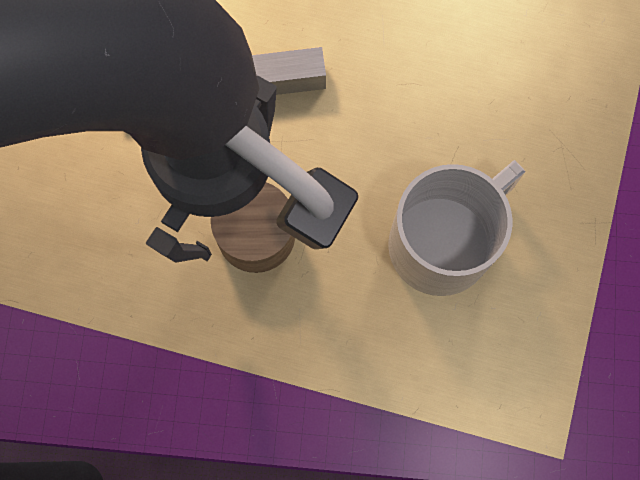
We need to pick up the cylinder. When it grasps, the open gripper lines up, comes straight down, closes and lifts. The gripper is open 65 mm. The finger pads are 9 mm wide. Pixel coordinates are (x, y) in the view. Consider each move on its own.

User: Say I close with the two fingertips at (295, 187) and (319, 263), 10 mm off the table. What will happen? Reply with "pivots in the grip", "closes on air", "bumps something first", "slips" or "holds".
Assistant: closes on air

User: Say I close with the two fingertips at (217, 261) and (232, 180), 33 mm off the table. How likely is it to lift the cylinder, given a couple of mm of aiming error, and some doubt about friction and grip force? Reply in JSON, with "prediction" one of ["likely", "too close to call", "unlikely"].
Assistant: {"prediction": "too close to call"}
